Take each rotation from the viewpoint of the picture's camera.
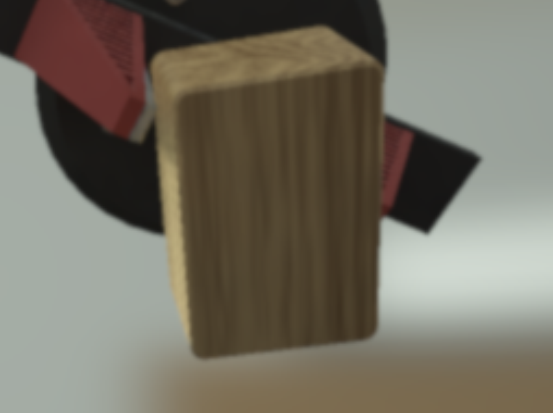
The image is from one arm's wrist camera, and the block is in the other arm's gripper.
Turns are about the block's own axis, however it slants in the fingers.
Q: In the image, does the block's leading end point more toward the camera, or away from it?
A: toward

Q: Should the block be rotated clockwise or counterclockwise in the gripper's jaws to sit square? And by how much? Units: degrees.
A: 31° clockwise
